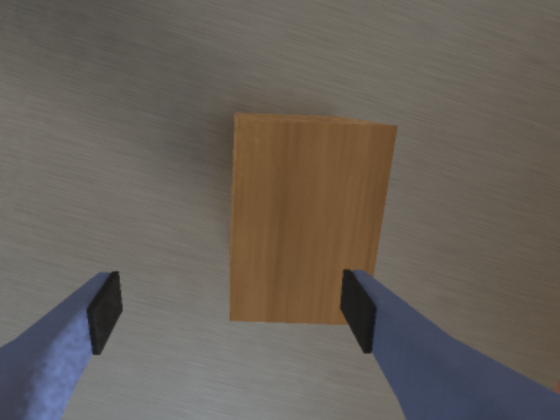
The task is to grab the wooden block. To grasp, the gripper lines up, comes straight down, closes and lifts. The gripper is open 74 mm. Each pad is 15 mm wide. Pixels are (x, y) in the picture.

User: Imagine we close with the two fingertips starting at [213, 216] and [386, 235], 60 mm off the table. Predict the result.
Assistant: It's held firmly, and lifts cleanly.
